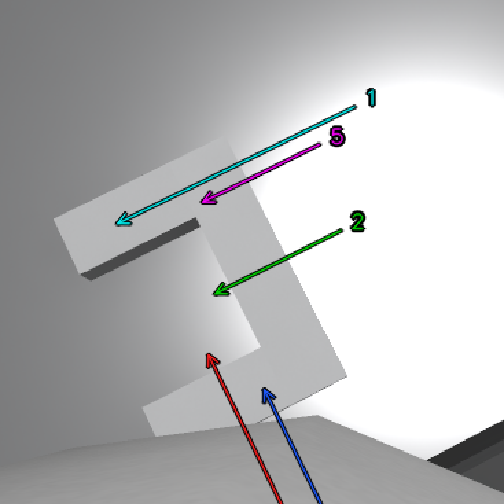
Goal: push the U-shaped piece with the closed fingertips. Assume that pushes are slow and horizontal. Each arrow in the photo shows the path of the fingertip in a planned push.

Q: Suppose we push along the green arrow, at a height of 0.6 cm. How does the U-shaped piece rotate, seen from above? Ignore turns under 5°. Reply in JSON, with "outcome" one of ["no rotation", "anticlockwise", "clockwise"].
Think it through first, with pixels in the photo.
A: The push goes from [341, 230] to [215, 293].
In the photo, it goes mostly left.
The center of mass is at [217, 291].
The push's line passes through the center of mass.
Pushing left, through the center of mass, slides it with almost no turn.
Answer: {"outcome": "no rotation"}
